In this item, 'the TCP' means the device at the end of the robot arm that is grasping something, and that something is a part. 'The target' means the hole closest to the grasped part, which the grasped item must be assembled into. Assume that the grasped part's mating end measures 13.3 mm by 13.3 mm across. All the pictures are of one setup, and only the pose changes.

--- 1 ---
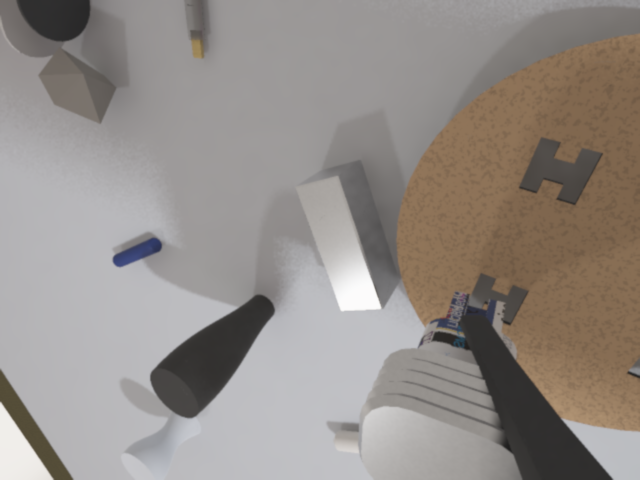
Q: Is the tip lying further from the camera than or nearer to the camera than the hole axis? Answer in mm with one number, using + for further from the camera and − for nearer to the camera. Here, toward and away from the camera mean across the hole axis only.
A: -0.6
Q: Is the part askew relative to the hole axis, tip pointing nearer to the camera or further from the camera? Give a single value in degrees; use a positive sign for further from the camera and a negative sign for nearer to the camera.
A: -1
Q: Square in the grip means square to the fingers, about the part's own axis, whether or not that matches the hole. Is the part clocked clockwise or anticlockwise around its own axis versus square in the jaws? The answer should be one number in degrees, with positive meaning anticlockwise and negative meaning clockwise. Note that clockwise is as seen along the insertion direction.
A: 0
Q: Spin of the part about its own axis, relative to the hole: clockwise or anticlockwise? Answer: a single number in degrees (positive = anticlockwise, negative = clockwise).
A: 10
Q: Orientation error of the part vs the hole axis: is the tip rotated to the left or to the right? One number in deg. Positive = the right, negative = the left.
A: -1
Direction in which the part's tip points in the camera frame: [0.44, -0.43, 0.79]

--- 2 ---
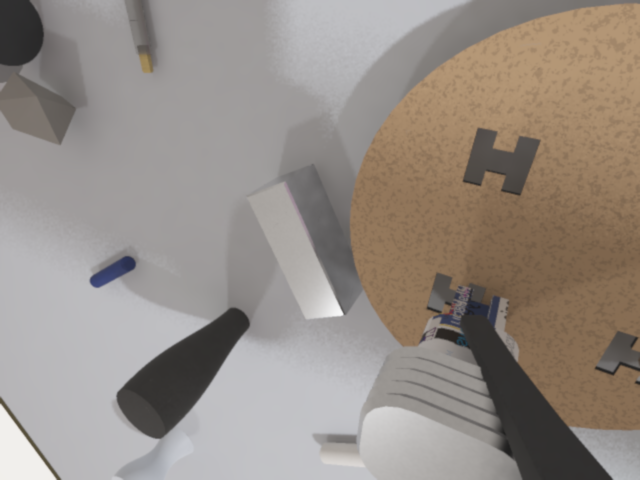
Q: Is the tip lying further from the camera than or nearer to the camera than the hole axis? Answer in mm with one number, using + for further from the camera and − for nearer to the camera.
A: 0.0
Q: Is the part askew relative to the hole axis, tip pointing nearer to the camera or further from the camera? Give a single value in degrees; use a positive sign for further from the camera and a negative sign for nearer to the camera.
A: -2
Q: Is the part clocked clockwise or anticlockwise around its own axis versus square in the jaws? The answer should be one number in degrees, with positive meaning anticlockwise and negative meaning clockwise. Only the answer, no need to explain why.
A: -4
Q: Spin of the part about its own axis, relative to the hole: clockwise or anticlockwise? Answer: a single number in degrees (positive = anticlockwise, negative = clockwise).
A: 2
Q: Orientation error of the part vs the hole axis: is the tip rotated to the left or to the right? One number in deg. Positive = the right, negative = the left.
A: 0
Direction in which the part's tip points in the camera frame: [0.45, -0.46, 0.77]

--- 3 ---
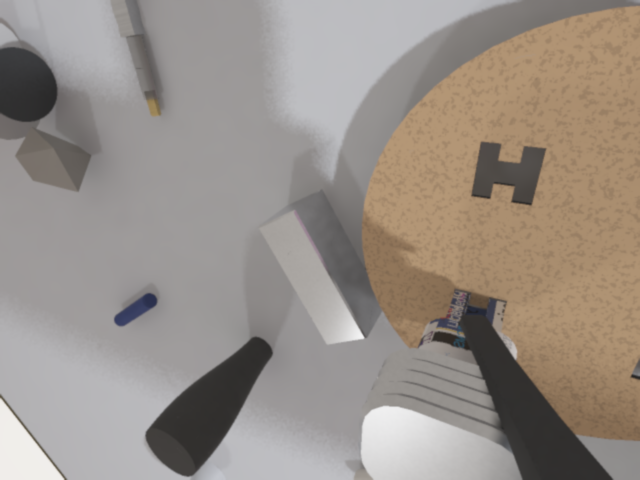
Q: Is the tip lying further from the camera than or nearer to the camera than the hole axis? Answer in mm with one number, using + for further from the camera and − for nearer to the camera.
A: 0.0
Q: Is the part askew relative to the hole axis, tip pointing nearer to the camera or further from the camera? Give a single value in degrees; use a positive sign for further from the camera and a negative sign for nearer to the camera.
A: 0
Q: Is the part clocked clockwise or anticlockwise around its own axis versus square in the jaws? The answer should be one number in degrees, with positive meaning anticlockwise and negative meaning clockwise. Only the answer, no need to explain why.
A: 0
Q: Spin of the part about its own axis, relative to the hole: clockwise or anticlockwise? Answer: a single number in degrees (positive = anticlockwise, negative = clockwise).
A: 0
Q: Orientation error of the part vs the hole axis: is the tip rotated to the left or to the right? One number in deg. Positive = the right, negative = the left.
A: 0
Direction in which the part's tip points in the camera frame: [0.44, -0.43, 0.79]

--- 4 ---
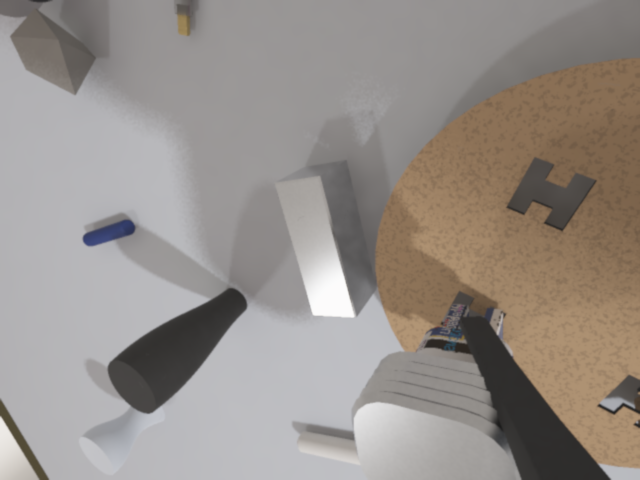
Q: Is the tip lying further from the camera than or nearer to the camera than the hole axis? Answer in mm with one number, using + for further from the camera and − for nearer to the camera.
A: 0.6
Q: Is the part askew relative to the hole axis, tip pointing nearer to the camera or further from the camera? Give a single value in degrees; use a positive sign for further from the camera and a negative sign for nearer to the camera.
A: 2
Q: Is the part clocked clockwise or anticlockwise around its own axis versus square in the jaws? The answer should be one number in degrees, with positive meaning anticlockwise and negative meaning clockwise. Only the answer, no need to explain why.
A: 11
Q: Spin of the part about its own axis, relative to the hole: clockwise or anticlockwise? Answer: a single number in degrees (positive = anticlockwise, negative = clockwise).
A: 26
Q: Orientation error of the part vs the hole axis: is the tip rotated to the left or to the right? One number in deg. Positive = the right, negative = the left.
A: 2
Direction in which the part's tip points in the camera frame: [0.49, -0.36, 0.79]

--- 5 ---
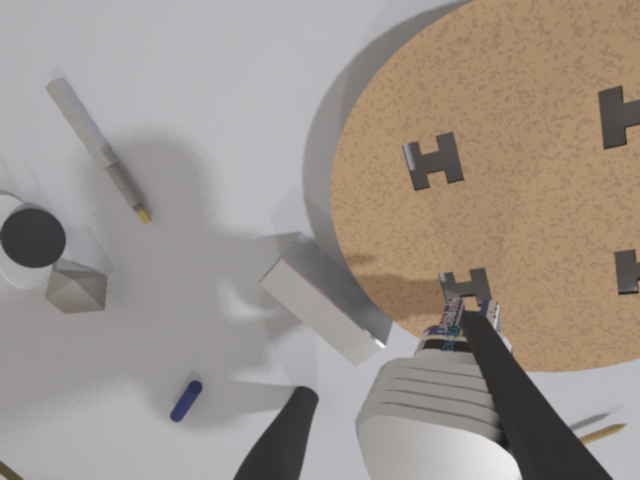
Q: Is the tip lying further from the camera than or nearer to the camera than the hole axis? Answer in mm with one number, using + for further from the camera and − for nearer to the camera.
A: 1.6
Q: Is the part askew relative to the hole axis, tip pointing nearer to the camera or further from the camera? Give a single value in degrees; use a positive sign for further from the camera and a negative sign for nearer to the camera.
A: 1
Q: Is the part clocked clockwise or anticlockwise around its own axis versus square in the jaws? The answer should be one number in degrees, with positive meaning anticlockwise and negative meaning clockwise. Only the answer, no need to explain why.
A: 14
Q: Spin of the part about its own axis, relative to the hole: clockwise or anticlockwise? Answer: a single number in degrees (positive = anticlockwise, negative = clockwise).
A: -6
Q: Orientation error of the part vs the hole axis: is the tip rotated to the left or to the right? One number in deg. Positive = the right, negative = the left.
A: 7
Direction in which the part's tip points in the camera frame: [0.44, -0.43, 0.79]

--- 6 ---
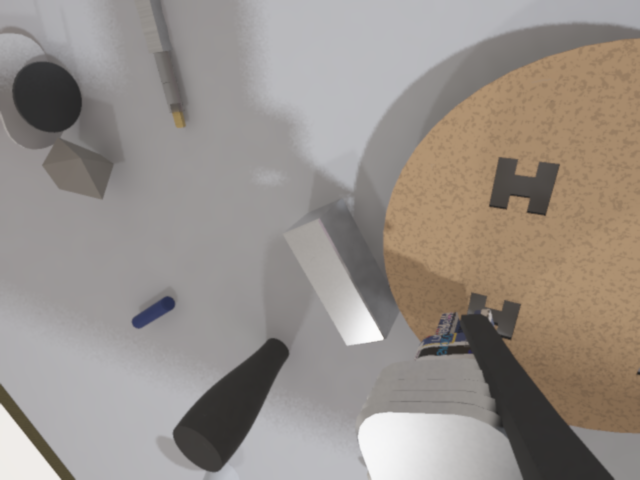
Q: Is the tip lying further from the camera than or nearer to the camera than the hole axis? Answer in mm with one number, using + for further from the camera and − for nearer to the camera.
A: 0.2
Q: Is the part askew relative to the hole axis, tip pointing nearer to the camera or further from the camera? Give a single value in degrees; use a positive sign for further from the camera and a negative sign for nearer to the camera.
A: 6
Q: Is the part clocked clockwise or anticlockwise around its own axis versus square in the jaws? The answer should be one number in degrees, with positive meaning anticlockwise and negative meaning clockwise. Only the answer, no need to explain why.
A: 23
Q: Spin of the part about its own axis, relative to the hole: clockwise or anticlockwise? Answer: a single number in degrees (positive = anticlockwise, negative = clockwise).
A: 23
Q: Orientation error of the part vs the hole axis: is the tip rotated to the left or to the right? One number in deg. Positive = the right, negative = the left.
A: 0
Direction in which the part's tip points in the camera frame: [0.43, -0.34, 0.84]

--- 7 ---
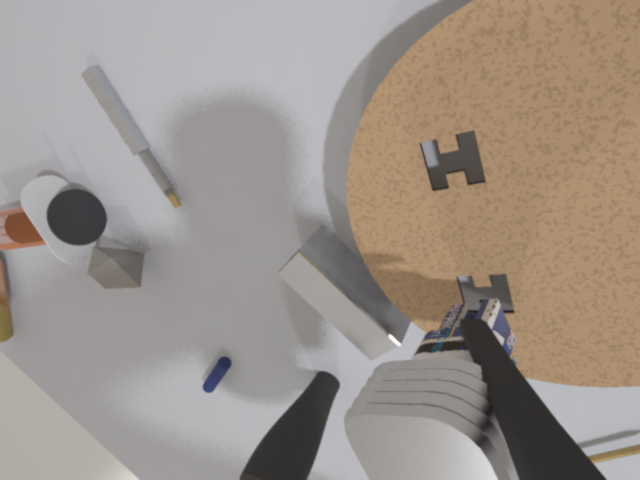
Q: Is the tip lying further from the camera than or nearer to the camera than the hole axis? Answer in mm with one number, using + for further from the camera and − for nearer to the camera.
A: 3.1
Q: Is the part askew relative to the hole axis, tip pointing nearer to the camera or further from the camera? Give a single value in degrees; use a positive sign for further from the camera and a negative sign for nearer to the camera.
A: 4
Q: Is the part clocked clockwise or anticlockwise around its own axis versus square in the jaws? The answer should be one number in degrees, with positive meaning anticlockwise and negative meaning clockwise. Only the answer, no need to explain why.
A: 31
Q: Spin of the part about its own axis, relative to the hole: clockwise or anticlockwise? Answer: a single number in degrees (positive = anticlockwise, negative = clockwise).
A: 11
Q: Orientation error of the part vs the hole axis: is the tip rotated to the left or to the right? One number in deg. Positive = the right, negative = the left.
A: 6
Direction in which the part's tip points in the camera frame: [0.53, -0.42, 0.74]

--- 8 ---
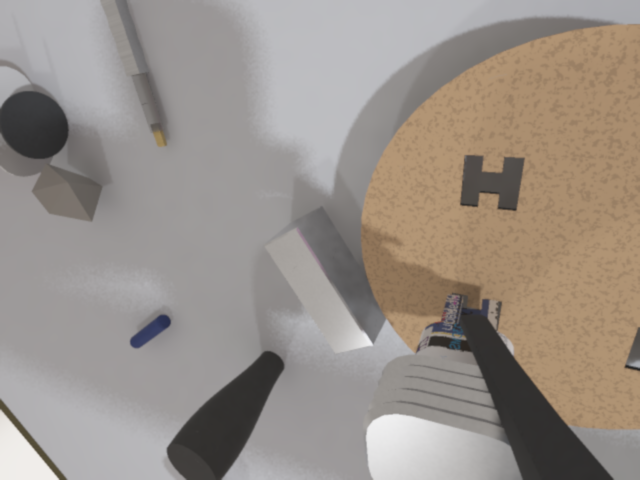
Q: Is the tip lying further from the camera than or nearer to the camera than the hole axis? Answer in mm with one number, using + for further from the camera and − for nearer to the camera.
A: -3.5
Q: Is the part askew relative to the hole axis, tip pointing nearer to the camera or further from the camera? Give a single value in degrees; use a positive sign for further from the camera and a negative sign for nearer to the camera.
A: 0
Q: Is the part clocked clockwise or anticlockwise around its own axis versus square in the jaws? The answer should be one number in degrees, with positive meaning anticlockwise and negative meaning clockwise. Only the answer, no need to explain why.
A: 6
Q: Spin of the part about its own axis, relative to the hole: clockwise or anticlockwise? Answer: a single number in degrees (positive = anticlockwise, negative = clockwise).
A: 2
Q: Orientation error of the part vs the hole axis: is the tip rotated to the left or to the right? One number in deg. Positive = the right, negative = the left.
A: -2
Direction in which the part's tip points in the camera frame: [0.39, -0.43, 0.81]
